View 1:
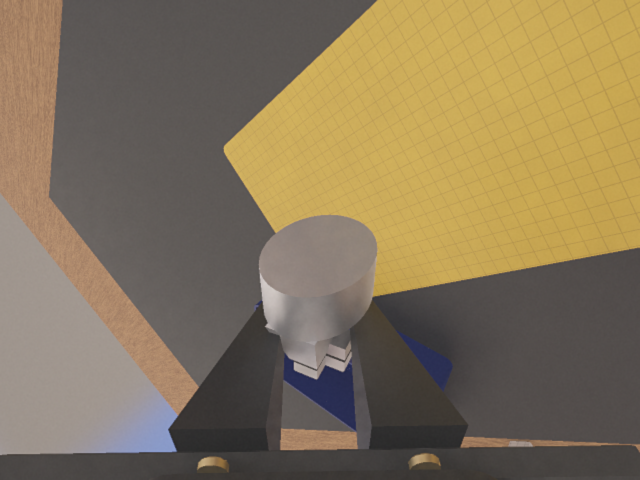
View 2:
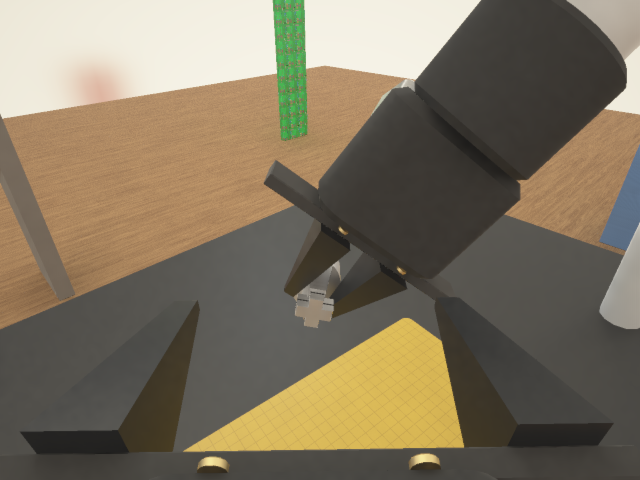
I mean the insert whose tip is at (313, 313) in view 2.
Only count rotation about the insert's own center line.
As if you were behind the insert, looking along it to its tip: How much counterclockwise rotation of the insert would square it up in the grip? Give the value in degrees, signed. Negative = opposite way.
+26

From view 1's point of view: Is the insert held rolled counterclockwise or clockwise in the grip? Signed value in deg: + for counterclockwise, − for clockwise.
-26

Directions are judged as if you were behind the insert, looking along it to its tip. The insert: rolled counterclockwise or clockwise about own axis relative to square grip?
Clockwise
